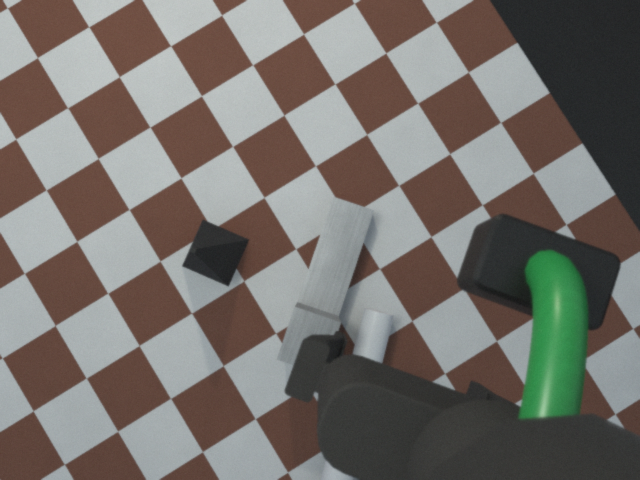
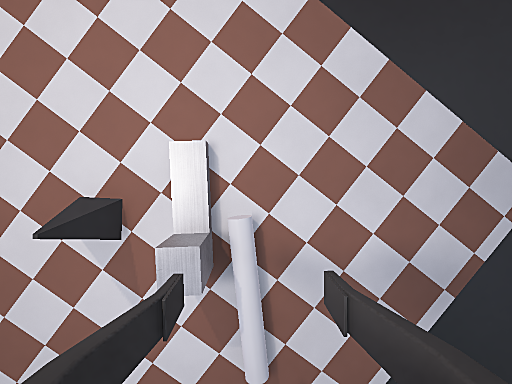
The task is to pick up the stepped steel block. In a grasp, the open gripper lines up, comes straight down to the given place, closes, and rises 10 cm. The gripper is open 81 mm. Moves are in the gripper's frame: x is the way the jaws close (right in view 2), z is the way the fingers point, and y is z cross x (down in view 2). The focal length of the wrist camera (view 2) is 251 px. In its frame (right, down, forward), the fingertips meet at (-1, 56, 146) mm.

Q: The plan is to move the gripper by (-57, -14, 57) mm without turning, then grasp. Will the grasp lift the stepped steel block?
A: Yes

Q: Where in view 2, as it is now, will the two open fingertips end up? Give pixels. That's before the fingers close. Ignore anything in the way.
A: (130, 241) and (232, 240)

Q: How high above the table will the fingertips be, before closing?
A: 60 mm
